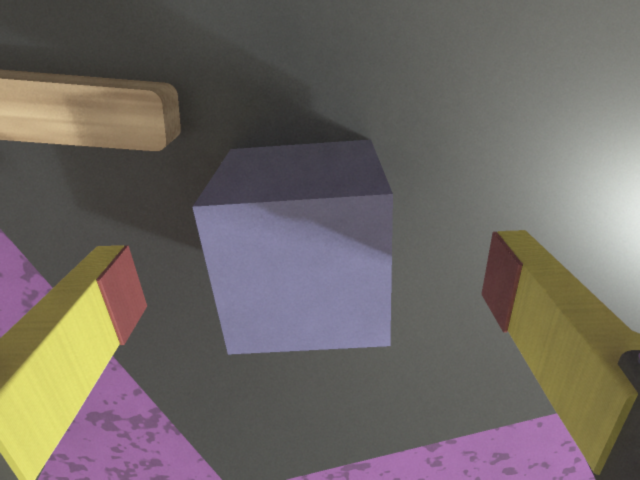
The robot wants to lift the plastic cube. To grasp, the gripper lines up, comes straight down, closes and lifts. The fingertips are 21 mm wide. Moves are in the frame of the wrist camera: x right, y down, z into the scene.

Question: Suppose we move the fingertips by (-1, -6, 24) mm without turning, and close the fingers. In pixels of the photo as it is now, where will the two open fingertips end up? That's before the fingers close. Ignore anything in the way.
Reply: (165, 251) and (453, 241)

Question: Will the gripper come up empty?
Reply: No

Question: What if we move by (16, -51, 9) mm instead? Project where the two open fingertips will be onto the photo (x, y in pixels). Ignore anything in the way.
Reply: (205, 108) and (529, 94)

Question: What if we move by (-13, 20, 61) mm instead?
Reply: (171, 311) and (397, 303)

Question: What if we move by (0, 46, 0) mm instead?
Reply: (137, 439) and (484, 429)
